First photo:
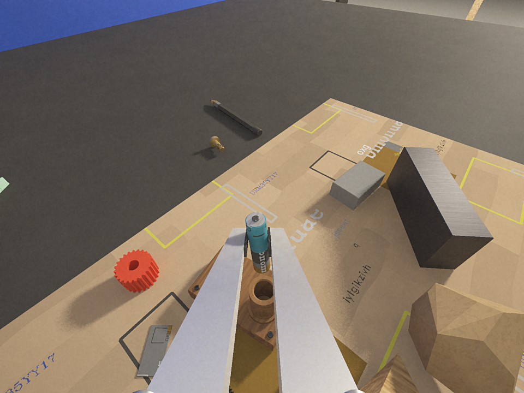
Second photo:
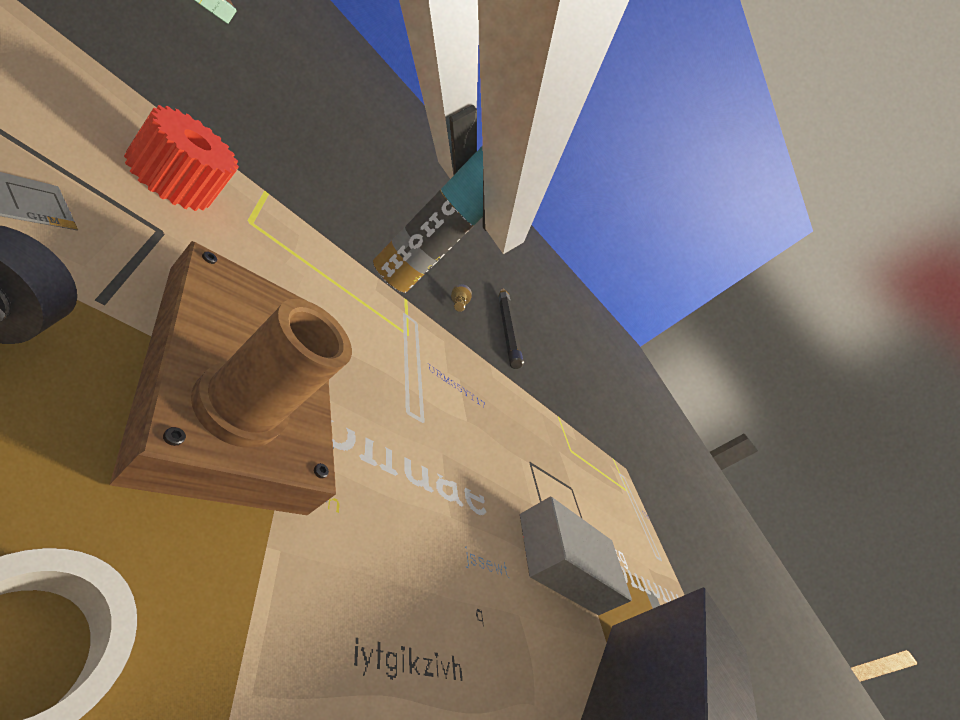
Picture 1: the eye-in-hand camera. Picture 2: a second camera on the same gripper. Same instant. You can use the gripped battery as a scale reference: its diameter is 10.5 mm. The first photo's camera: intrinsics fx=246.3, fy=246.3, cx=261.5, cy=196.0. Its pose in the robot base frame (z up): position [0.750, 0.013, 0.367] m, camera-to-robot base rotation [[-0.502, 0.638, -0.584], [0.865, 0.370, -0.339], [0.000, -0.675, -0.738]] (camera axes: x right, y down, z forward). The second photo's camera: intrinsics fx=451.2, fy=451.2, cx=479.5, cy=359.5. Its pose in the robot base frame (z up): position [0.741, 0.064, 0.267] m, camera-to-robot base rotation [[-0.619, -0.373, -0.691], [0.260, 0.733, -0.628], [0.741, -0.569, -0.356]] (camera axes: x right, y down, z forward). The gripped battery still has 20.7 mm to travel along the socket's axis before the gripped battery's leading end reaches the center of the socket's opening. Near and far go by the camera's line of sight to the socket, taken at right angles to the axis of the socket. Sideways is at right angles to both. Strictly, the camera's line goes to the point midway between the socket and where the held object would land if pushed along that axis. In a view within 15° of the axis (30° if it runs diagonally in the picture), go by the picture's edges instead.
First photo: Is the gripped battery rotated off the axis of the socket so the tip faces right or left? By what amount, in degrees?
Right, 4°
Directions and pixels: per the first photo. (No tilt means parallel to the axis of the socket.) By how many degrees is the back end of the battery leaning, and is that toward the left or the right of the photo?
4°, toward the left.
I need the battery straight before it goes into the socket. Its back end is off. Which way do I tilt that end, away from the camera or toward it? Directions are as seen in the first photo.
Toward the camera.
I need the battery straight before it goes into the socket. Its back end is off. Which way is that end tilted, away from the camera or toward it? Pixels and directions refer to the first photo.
Away from the camera.
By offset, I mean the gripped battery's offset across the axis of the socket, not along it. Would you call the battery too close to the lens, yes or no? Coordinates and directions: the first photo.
No
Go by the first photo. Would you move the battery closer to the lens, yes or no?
Yes
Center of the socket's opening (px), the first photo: x=263, y=289
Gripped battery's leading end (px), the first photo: x=262, y=266
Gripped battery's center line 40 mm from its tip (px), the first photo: x=256, y=224
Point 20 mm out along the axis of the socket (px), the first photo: x=263, y=276
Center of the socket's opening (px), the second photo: x=317, y=332
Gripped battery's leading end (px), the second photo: x=389, y=276
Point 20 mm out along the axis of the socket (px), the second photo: x=372, y=279
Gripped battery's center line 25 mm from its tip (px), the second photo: x=466, y=198
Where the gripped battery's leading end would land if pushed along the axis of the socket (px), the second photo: x=334, y=328
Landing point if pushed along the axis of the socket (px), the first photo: x=262, y=280
